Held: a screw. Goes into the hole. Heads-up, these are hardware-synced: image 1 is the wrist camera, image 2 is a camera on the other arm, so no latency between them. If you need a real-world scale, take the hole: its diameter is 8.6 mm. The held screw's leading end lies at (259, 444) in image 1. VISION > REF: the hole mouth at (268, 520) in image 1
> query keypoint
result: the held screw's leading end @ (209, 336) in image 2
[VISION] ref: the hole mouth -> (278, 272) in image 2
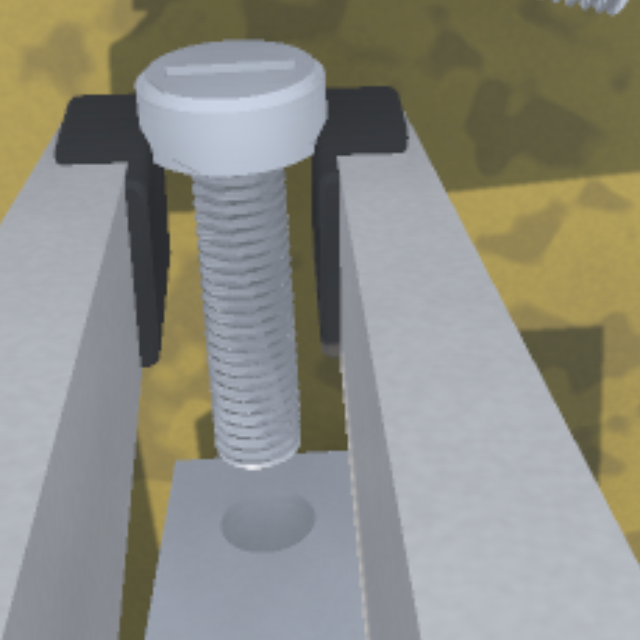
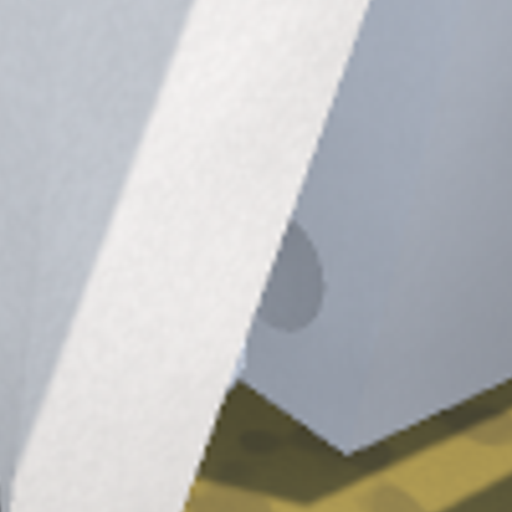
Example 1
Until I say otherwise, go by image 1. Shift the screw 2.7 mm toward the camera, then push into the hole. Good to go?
Yes. It's already straight, so go ahead.

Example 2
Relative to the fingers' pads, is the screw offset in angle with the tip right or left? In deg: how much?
right, 1.7°
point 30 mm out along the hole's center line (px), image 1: (240, 228)
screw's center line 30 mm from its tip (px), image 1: (235, 144)
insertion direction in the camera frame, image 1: [0.04, 0.92, 0.39]
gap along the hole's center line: 6.5 mm
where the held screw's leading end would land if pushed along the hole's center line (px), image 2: (275, 307)
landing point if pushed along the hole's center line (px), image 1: (264, 501)

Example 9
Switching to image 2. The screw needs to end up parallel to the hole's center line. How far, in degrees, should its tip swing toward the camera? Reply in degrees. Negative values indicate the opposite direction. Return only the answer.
-0.5
